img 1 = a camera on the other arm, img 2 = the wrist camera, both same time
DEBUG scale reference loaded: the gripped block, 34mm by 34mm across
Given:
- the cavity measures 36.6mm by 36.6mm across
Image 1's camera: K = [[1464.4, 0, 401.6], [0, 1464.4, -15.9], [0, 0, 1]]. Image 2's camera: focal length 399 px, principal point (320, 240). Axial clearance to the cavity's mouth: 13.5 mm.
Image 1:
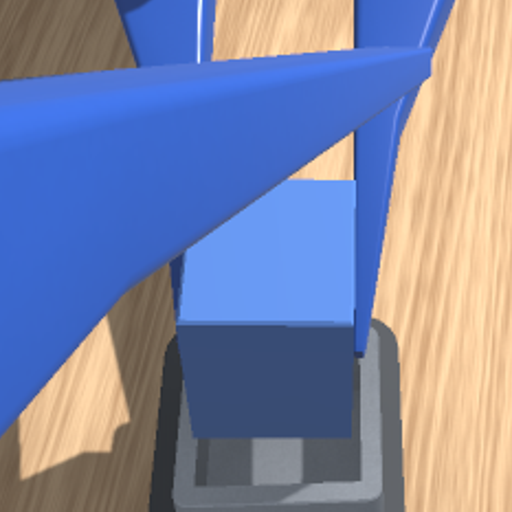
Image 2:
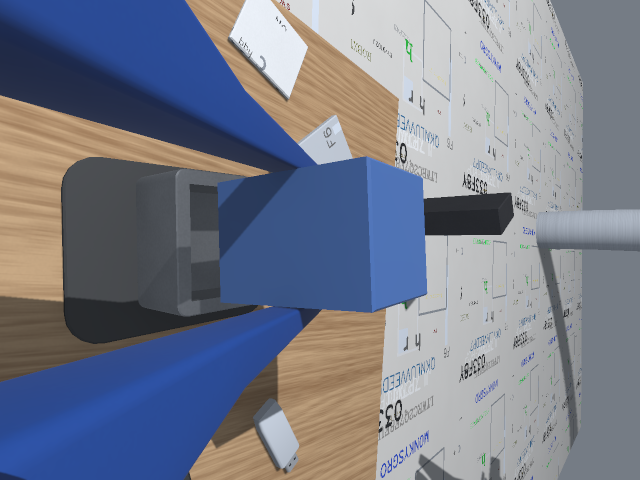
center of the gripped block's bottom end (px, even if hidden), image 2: (258, 242)
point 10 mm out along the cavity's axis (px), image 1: (277, 385)

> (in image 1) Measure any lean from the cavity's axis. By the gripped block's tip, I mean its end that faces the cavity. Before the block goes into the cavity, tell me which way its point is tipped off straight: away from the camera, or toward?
Away

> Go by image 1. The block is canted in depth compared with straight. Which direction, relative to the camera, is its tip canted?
Away from the camera
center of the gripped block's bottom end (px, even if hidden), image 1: (275, 367)
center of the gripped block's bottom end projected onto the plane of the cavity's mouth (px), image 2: (232, 242)

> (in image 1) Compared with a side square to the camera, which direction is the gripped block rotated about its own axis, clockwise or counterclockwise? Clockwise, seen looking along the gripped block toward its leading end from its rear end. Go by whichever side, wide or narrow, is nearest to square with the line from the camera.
clockwise
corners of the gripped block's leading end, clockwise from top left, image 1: (208, 302), (350, 303), (348, 437), (196, 436)
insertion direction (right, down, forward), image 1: [0.01, 0.75, 0.66]

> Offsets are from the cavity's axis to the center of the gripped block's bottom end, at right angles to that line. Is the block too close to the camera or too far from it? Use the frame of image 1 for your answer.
Too far

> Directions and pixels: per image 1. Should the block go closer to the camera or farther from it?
Closer
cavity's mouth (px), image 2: (237, 241)
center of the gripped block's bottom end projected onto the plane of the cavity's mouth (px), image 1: (279, 401)

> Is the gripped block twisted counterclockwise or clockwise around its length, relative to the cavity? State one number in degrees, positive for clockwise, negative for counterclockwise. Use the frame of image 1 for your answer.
1
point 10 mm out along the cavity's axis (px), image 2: (257, 241)
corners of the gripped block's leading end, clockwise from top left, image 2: (217, 185), (289, 196), (292, 288), (220, 299)
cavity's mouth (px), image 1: (280, 410)
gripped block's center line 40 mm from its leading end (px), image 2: (371, 236)

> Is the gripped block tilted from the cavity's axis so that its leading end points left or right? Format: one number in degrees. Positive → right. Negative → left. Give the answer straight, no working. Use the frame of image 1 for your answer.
-1
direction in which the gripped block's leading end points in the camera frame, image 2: [-0.83, 0.04, 0.56]
